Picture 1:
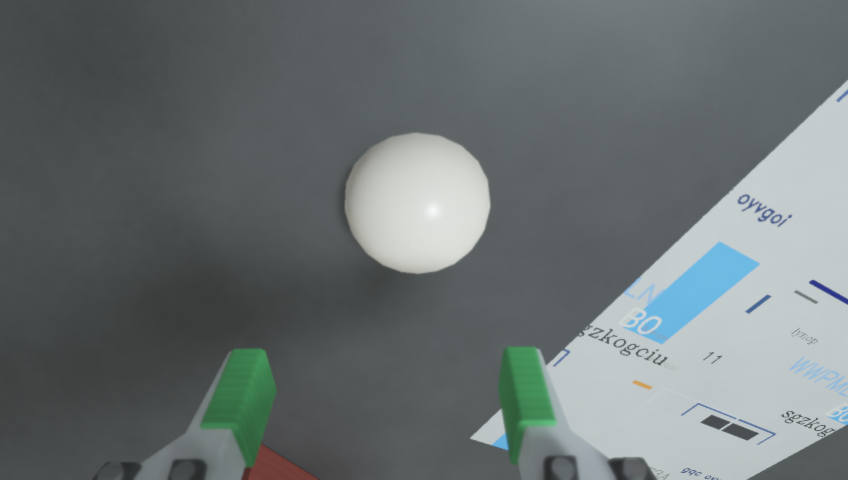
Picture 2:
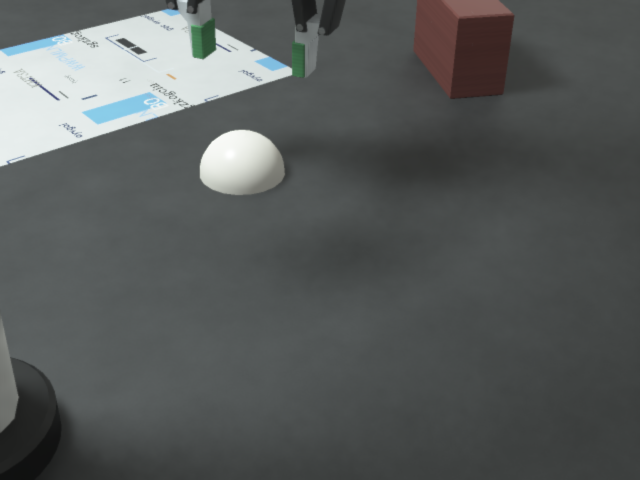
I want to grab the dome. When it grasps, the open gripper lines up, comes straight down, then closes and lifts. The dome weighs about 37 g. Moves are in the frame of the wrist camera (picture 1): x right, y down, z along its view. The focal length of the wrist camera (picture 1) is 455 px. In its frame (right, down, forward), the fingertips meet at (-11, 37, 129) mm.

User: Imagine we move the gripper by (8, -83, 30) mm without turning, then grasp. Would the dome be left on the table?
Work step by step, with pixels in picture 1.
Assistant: Open fingertips: (323, 108) and (508, 107)
Their height above the table: 13 mm
Way in: clear.
Between the pads: nothing. They close 9 mm to the side of it.
Answer: Yes.
